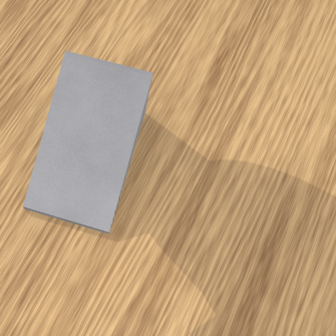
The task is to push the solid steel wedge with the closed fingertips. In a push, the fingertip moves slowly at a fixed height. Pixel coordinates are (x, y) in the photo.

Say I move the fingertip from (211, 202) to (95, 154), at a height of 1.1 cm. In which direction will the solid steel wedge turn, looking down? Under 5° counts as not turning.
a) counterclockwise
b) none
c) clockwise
c
